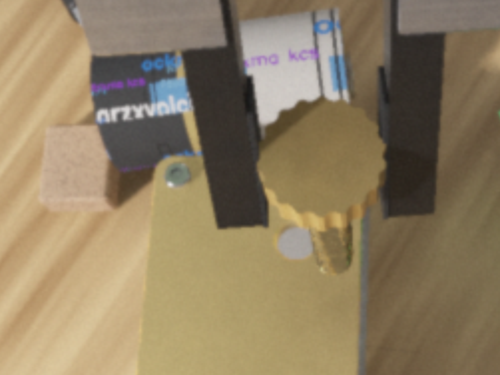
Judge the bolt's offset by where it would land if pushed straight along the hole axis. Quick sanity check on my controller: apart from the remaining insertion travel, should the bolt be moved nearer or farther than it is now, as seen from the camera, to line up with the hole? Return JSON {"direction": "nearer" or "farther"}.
{"direction": "farther"}
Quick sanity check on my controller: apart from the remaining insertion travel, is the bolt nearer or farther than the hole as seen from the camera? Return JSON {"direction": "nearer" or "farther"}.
{"direction": "nearer"}
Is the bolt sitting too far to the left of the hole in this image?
No
